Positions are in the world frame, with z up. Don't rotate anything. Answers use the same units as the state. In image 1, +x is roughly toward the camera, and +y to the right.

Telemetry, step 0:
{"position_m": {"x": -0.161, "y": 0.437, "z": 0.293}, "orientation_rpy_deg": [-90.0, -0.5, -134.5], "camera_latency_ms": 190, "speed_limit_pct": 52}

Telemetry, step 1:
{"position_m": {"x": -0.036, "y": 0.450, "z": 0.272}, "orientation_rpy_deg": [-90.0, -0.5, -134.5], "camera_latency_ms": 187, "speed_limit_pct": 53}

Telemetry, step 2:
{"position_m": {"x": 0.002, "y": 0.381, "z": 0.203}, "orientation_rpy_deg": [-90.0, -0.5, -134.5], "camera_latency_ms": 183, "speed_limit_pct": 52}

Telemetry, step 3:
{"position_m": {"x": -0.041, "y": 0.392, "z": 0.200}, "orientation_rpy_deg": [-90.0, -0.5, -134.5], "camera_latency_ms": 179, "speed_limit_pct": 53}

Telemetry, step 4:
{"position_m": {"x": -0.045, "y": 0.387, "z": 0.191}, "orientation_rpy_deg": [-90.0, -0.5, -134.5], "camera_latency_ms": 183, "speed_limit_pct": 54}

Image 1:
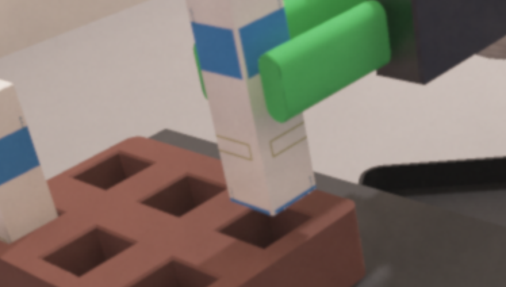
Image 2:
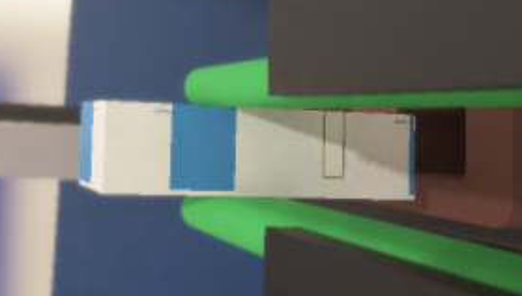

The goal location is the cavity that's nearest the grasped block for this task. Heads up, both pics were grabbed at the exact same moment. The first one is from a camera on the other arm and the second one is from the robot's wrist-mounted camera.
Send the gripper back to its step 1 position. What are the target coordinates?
{"x": -0.036, "y": 0.450, "z": 0.272}
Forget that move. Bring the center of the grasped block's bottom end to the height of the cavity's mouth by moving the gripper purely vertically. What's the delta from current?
{"x": 0.000, "y": 0.000, "z": -0.011}
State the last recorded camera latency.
183 ms
